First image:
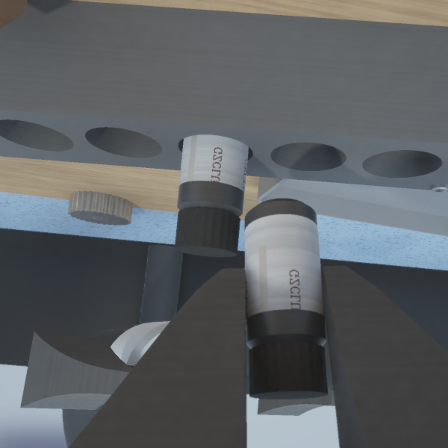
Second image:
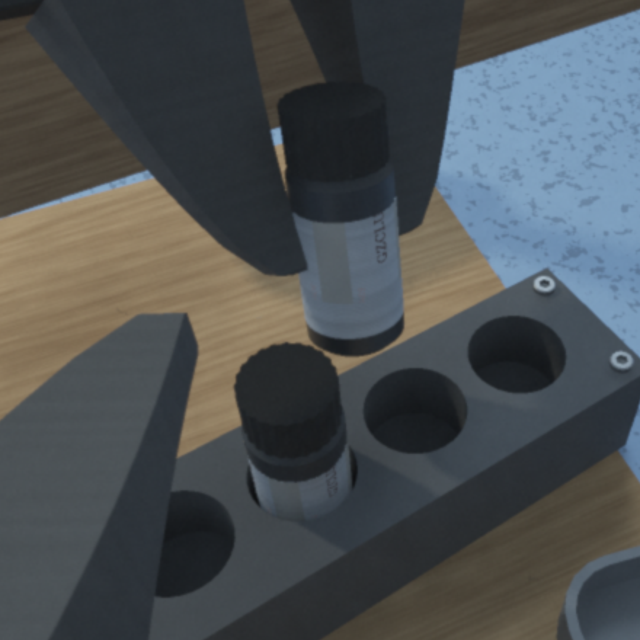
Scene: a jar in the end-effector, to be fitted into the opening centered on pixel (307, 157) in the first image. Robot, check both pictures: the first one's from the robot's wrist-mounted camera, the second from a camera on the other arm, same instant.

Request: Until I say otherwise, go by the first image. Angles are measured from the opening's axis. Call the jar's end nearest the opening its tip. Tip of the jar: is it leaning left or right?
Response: Left.
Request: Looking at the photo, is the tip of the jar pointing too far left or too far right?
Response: It's pointing too far left.
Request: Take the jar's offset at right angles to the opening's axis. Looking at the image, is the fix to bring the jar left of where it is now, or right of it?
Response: The fix is to bring it right.
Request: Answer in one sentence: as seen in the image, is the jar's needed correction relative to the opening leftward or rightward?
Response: Its needed correction is rightward.
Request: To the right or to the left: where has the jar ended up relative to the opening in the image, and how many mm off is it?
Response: To the left, 7.4 mm
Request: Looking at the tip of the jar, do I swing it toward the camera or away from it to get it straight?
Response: Toward
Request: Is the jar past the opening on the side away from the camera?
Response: No
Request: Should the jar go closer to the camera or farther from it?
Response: Farther
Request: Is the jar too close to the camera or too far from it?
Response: Too close
